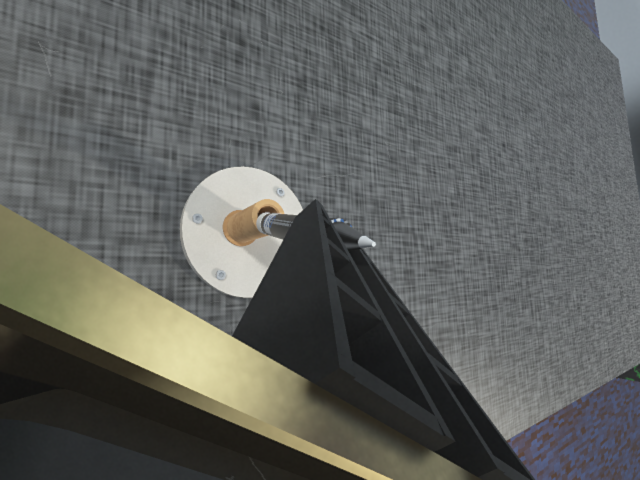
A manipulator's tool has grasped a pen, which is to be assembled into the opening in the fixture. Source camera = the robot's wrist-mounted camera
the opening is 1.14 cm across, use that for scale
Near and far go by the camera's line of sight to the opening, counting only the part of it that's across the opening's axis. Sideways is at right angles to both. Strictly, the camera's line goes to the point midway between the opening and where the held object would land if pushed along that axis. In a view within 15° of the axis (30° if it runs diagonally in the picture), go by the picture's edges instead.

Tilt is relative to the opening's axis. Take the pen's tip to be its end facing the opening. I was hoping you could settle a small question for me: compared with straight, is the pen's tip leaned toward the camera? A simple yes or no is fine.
No

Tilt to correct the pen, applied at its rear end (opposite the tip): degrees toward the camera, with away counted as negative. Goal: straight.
-13°

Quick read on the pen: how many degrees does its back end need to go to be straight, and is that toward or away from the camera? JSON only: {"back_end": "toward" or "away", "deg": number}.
{"back_end": "away", "deg": 13}

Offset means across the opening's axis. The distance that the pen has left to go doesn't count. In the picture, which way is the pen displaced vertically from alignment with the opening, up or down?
Down

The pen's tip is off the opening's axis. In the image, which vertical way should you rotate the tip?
Down

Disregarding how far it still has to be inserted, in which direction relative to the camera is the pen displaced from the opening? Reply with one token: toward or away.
toward
